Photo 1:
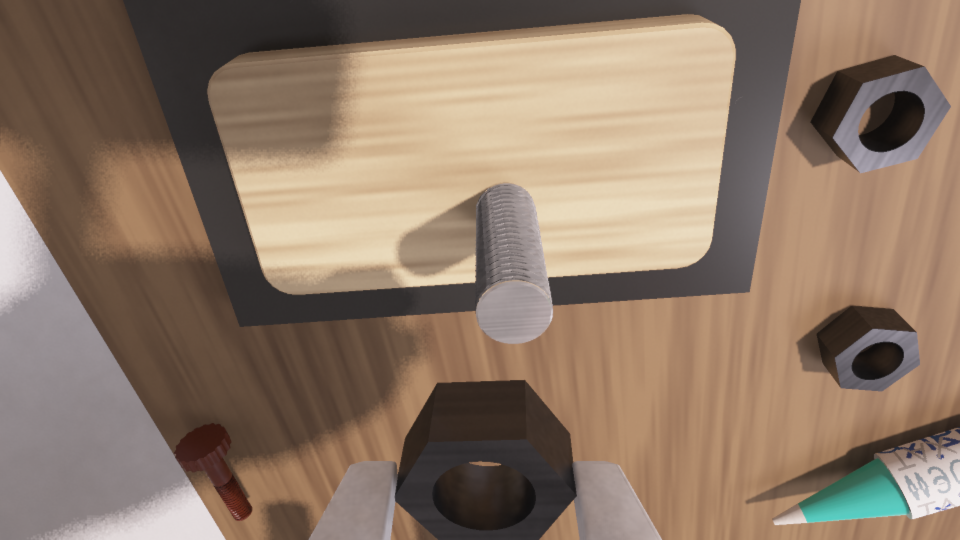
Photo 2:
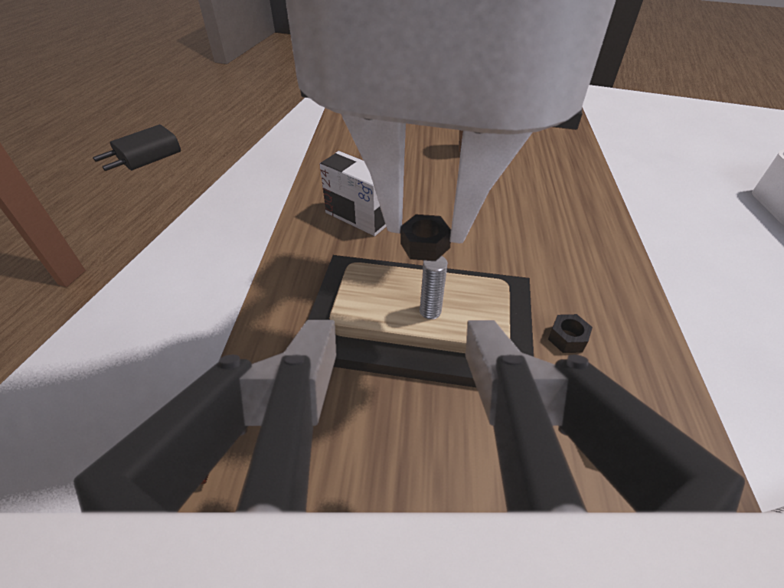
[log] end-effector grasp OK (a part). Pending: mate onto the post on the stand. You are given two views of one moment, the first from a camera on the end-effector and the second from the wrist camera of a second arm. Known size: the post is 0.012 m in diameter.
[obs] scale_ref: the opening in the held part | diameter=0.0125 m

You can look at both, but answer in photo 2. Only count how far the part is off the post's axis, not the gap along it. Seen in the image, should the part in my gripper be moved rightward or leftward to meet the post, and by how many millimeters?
Rightward, 5 mm
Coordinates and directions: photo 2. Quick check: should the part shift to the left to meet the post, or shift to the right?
It should shift to the right.
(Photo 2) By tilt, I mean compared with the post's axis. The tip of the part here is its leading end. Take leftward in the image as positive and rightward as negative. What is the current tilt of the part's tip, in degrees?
-2°
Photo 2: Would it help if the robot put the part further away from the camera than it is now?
Yes
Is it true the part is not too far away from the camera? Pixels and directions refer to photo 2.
Yes
